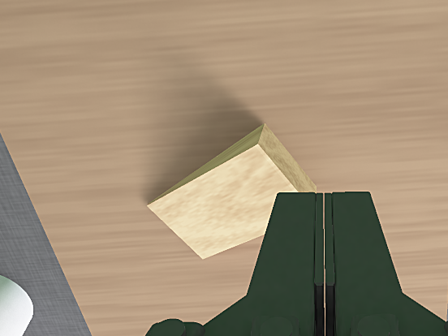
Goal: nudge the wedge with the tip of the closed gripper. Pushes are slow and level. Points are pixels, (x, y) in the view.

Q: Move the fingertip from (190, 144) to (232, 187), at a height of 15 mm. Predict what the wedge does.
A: It slides along with almost no turn.
